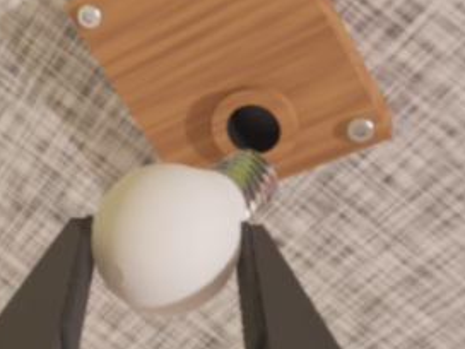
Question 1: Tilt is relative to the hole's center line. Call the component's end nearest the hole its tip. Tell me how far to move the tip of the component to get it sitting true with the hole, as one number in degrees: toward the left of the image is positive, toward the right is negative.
22°

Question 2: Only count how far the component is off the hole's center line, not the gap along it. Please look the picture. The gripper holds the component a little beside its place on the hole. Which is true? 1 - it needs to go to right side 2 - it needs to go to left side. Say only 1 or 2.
2

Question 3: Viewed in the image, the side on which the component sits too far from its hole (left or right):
Right

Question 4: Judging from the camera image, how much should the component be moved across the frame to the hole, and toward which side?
3.7 mm toward the left

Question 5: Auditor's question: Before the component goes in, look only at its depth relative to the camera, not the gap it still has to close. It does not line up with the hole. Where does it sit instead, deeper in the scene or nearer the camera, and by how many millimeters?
Nearer the camera, 7.8 mm
